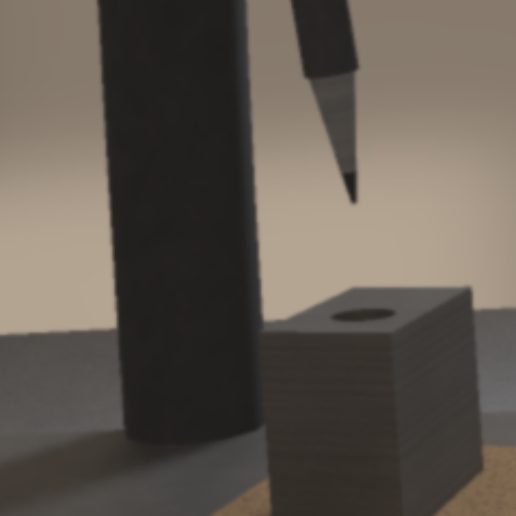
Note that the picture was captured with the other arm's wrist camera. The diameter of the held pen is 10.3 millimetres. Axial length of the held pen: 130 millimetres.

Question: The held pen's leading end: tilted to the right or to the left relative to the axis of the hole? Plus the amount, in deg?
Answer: right, 6°
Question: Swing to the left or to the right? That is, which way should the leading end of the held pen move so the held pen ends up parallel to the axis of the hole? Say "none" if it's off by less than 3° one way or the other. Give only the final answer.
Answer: left
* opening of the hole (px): [363, 315]
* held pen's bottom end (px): [354, 203]
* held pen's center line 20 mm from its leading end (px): [335, 97]
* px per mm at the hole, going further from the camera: 1.0
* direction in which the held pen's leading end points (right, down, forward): [0.16, 0.98, 0.12]
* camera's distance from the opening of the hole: 30.1 cm
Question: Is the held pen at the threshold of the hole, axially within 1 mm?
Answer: no
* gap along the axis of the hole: 20.7 mm
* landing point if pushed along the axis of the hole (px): [361, 315]
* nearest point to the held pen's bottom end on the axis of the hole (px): [355, 202]
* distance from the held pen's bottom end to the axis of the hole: 0.8 mm
